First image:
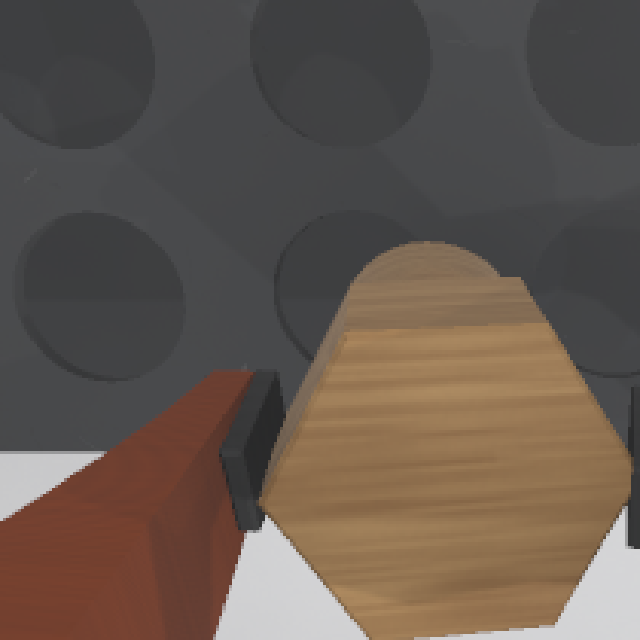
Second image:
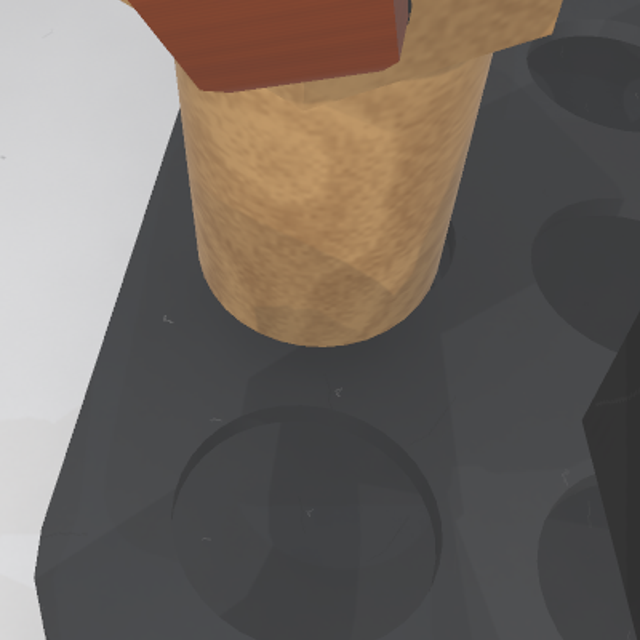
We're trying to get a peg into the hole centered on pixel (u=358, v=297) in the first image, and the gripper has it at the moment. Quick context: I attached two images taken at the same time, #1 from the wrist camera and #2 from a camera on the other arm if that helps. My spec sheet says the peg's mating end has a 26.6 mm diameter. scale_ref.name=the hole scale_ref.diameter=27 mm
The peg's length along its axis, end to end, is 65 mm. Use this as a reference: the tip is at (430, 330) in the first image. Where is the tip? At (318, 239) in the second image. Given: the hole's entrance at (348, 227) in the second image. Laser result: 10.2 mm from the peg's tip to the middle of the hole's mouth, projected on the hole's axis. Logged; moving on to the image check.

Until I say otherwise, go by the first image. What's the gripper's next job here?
Tilt the peg's tail end 11 degrees to the left and 4 degrees toward the top of the picture, pivoting on its tip. Shift the peg 12.8 mm to the left and 3.5 mm toward the top of the picture. Then push it straight in.
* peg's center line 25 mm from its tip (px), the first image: (438, 375)
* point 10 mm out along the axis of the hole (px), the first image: (344, 307)
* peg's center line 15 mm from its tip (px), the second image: (323, 155)
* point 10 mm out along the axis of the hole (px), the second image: (360, 168)
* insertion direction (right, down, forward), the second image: [-0.05, 0.65, 0.76]
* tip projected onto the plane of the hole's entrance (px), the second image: (307, 299)
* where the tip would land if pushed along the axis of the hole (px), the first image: (440, 318)
